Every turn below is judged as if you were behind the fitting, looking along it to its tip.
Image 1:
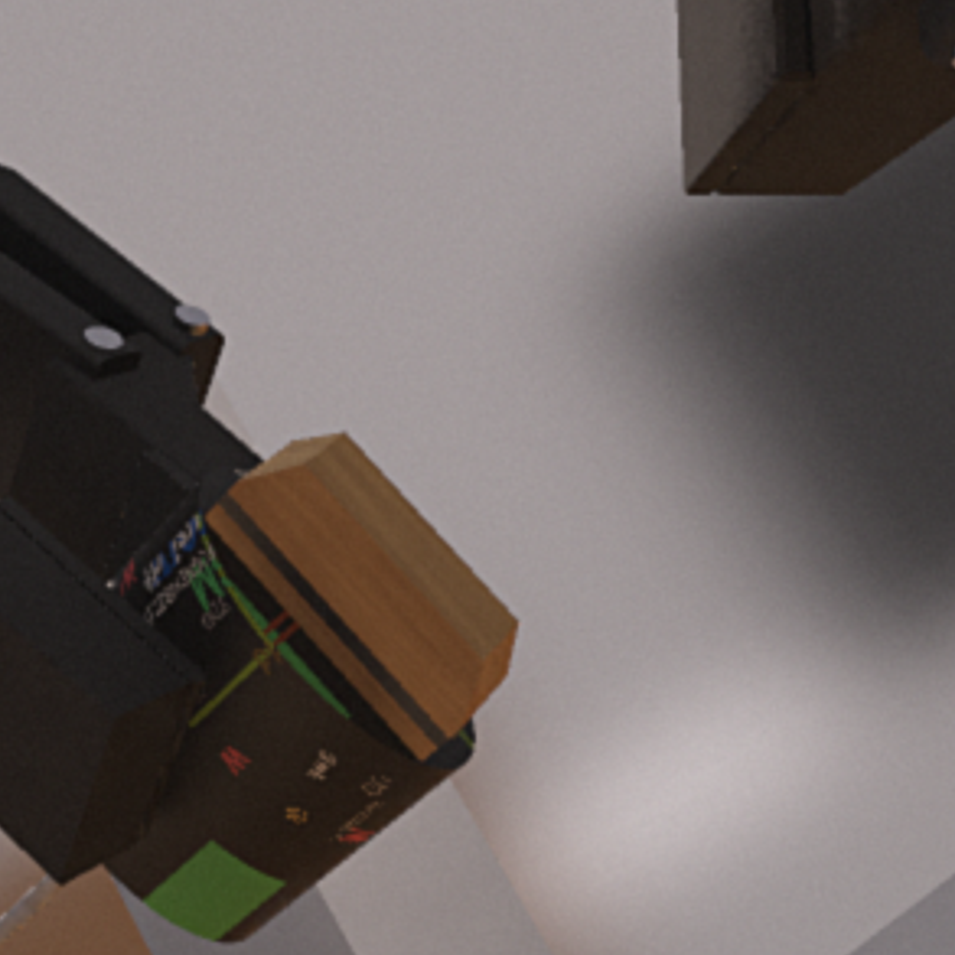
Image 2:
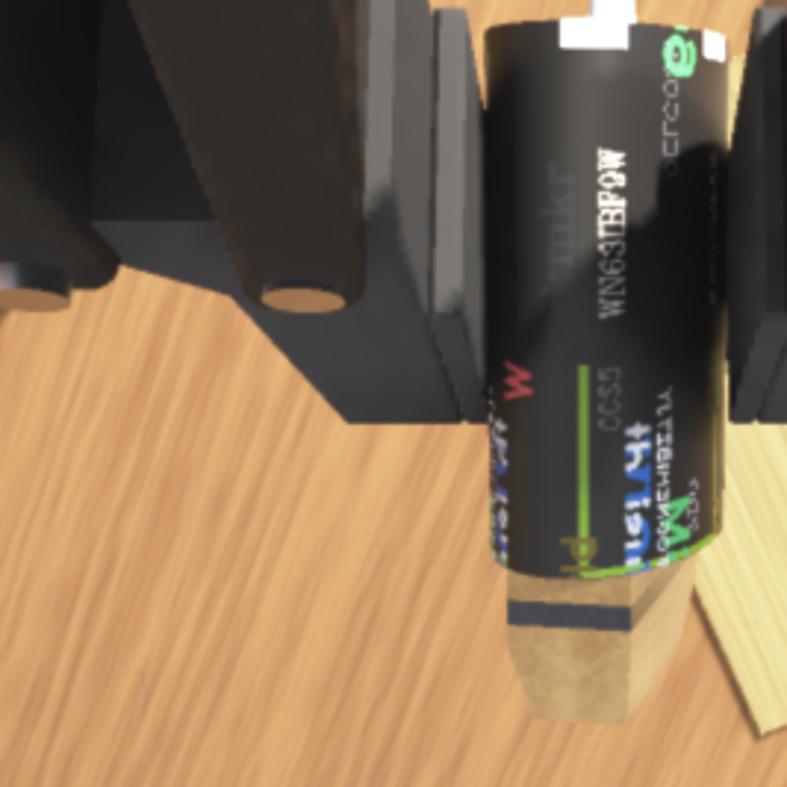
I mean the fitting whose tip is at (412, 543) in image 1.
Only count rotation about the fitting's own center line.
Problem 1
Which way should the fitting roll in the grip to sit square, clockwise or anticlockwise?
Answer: anticlockwise
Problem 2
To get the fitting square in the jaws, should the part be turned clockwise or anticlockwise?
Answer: anticlockwise
